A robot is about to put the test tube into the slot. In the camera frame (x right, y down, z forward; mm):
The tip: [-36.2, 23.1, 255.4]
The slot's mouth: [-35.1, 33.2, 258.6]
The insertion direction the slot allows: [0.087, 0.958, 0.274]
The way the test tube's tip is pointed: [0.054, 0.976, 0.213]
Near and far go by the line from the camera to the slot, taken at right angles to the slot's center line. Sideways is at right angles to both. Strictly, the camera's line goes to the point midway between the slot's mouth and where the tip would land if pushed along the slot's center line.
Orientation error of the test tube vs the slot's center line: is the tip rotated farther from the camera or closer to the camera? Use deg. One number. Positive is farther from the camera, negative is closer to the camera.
-3
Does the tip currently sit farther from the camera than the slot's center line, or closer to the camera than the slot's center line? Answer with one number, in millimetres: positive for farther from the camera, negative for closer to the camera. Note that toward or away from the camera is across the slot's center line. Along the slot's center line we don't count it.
0
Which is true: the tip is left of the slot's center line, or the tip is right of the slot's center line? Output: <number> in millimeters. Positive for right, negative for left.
0
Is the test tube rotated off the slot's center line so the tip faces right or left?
left
